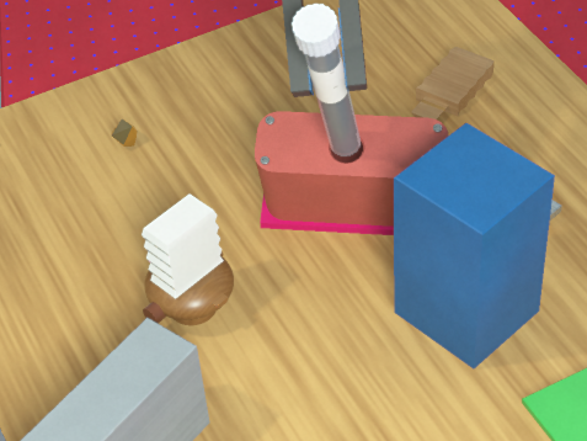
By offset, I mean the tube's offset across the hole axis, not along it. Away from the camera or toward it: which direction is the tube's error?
Away from the camera.

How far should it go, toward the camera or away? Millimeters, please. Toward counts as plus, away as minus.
+1.7 mm

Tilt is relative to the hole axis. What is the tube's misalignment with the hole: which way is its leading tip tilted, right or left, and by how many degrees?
Right, 4 degrees

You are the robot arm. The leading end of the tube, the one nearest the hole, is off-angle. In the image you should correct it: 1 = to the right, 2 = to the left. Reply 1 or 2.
2

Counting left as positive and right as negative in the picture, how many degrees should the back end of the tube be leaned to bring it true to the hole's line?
-4°
